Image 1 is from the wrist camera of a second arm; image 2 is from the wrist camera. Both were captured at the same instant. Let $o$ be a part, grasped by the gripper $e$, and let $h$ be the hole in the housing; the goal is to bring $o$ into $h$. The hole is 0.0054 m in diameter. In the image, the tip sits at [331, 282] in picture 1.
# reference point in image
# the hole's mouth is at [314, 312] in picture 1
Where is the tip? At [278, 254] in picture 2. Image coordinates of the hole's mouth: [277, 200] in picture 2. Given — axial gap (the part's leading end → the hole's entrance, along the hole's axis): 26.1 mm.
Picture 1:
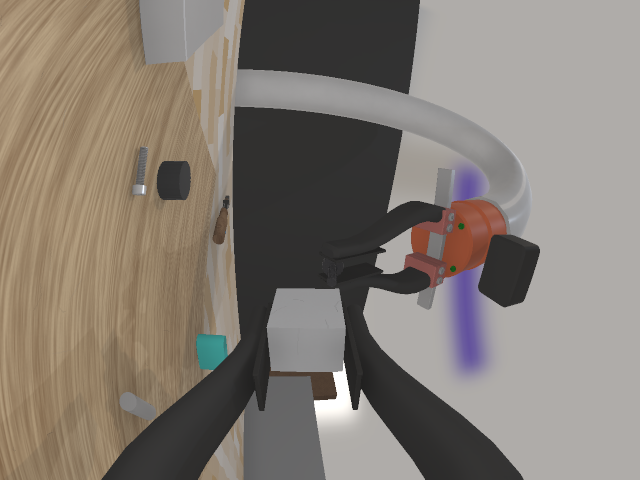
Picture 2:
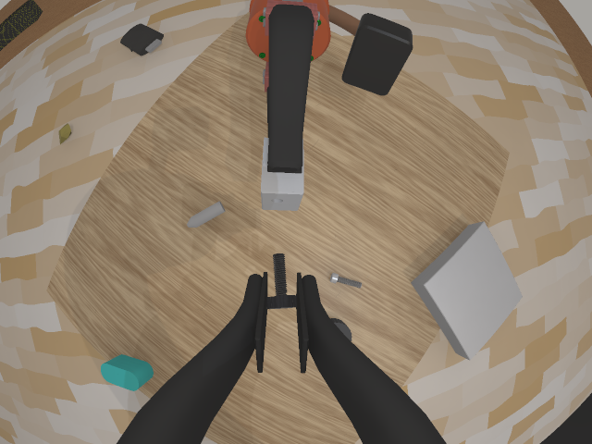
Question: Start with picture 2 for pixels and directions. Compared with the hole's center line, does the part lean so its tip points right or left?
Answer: Left

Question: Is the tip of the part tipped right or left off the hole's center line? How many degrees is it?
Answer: 5° left

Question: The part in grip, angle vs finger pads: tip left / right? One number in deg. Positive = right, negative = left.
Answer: -5

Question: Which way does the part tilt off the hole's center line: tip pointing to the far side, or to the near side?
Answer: Far side

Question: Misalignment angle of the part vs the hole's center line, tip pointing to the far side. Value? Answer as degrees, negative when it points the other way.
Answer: 5

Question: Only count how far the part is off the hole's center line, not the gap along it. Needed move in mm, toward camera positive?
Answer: -8 mm

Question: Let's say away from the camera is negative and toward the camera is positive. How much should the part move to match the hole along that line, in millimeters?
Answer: -8 mm

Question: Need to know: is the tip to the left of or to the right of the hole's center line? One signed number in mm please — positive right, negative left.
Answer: 1
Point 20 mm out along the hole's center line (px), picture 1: [314, 290]
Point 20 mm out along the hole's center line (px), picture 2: [276, 243]
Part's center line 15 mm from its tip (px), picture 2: [281, 291]
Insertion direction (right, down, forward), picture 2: [0.01, -0.96, 0.28]
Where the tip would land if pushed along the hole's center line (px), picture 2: [280, 194]
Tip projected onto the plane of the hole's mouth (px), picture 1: [335, 310]
